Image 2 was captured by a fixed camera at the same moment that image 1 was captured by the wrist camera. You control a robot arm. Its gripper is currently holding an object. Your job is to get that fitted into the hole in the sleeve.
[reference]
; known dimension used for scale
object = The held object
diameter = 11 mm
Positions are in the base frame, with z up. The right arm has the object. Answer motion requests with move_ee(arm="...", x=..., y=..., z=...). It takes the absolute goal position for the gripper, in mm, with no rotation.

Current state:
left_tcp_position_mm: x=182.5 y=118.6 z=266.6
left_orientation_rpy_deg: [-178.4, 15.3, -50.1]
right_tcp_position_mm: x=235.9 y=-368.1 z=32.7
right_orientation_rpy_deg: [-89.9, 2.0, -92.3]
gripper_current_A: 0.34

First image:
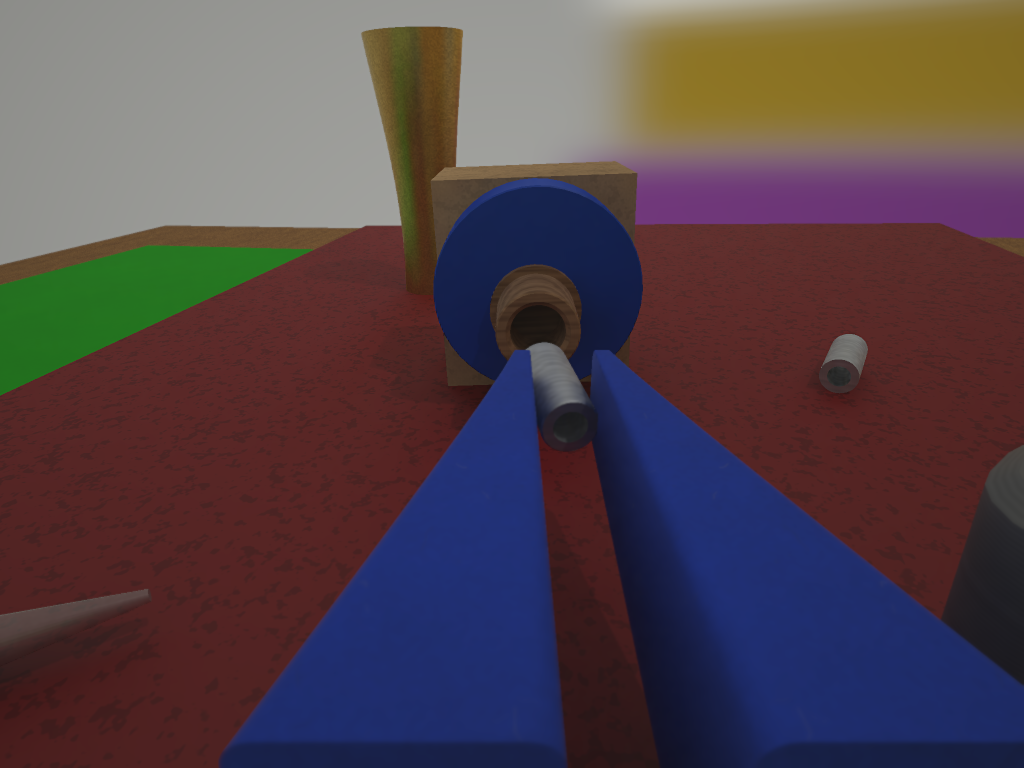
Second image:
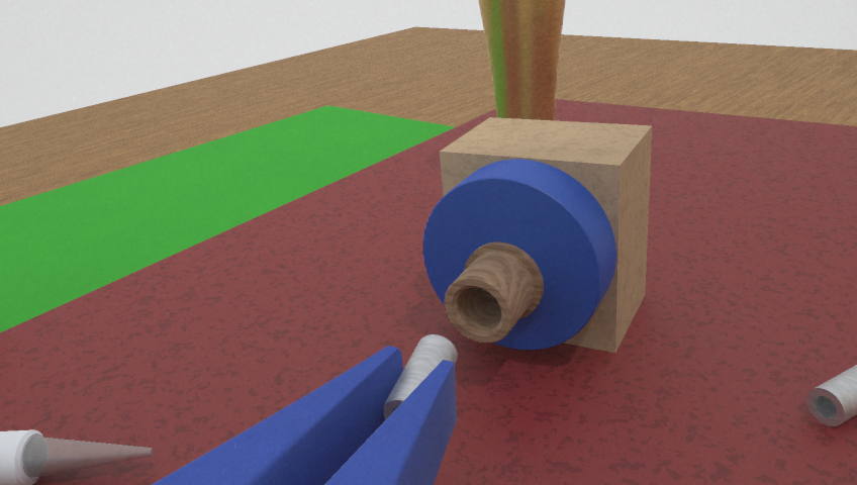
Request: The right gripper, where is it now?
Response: x=235.9 y=-368.1 z=32.7
